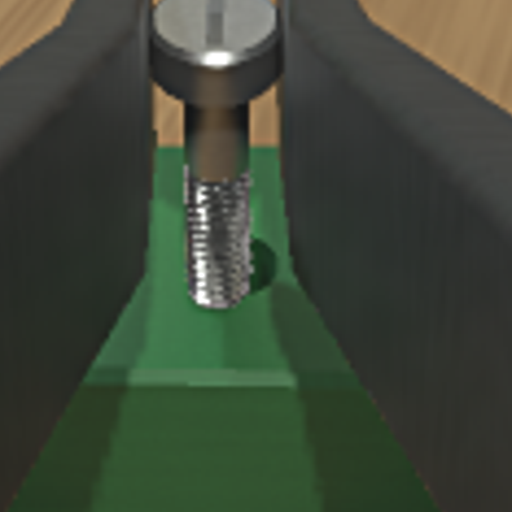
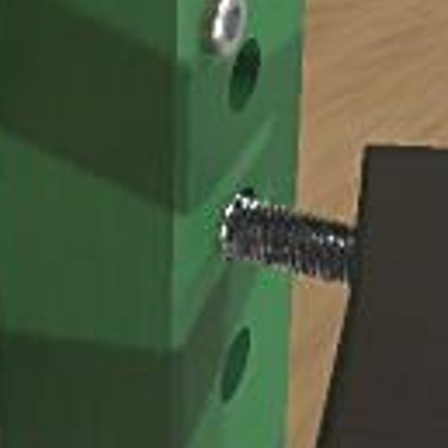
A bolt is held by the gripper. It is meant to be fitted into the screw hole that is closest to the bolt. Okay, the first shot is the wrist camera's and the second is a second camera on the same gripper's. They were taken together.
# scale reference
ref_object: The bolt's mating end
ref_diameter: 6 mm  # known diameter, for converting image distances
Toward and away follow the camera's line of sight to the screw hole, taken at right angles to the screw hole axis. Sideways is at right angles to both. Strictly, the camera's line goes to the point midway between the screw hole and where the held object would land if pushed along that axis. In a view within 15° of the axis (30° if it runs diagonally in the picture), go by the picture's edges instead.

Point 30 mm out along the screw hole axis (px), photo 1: (238, 6)
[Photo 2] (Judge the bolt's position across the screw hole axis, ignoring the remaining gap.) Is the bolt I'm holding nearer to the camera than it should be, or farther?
It's nearer than it should be.
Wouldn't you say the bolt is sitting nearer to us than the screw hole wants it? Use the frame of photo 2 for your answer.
Yes
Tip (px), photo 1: (218, 286)
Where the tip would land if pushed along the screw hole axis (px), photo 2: (228, 224)
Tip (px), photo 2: (230, 225)
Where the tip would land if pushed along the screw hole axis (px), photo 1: (218, 287)
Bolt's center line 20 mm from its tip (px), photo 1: (216, 118)
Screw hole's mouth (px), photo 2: (240, 224)
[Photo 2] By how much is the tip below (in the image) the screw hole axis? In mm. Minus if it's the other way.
0
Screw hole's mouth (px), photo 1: (239, 264)
